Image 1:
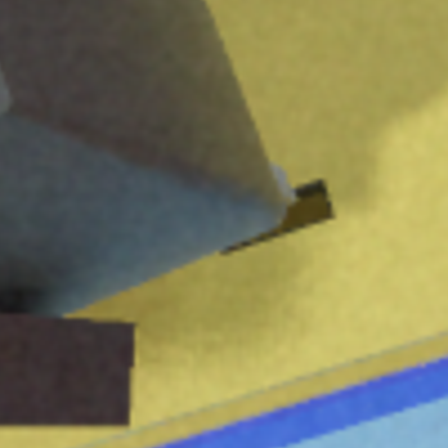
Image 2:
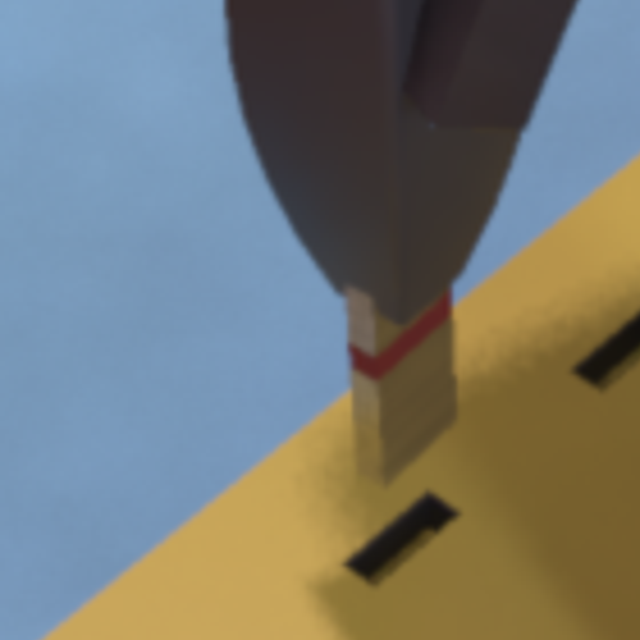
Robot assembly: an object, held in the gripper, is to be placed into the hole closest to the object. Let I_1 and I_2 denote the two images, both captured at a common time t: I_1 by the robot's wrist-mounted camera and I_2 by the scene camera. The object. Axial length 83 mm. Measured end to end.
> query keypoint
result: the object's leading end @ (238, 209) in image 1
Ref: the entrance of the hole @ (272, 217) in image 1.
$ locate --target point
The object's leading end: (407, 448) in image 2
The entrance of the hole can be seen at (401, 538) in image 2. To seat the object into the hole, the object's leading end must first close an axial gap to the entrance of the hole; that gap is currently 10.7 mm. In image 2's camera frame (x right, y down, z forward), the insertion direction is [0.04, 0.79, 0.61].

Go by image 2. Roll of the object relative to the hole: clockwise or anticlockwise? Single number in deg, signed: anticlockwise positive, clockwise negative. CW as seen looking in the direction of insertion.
+4.1
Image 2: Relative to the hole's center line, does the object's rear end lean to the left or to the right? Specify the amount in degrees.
1.7° left
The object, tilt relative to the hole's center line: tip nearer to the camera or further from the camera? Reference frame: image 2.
Nearer
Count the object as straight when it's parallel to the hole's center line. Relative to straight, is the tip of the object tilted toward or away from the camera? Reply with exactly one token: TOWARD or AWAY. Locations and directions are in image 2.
TOWARD
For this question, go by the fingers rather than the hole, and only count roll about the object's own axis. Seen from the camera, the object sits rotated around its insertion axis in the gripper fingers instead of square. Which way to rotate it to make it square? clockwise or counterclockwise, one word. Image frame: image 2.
clockwise
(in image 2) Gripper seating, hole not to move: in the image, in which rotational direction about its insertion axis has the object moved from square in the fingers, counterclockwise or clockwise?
Counterclockwise
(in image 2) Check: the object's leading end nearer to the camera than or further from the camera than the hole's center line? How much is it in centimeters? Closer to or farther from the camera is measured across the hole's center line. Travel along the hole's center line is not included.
0.13 cm further
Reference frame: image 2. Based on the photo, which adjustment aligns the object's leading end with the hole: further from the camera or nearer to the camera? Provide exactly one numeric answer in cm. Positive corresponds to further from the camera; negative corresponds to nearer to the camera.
-0.13
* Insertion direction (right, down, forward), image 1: [0.22, 0.06, 0.97]
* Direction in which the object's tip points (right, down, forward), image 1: [0.23, -0.01, 0.97]
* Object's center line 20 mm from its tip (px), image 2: (399, 284)
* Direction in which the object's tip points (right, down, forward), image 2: [0.07, 0.83, 0.56]
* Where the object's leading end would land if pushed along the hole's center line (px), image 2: (408, 527)
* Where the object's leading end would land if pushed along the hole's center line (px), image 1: (260, 225)
